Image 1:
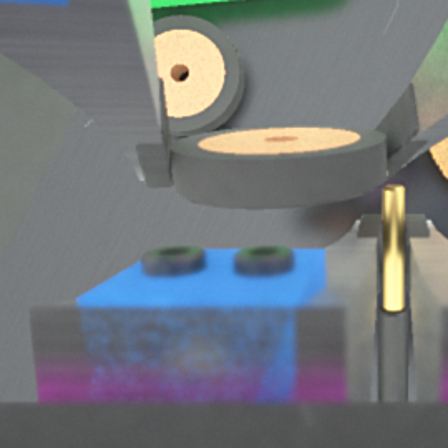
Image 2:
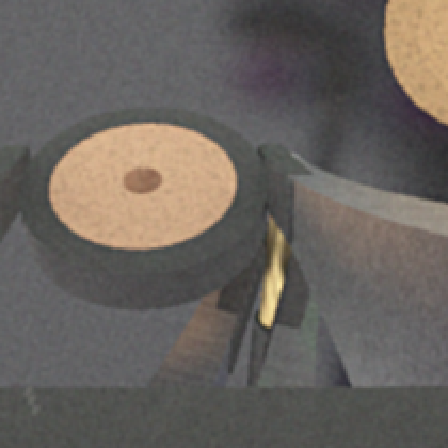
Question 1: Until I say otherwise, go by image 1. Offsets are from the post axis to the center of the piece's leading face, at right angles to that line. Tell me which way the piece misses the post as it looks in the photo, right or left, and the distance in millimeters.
Left, 27 millimeters
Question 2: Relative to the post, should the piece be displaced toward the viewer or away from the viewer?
Away from the viewer
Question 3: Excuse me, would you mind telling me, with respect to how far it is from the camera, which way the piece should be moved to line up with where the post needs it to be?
Farther from the camera
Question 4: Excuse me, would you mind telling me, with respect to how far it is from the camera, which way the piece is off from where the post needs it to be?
Too near the camera
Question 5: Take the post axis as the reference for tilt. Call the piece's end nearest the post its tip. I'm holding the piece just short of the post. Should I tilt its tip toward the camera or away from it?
Toward the camera.
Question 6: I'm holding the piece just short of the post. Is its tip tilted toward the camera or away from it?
Away from the camera.
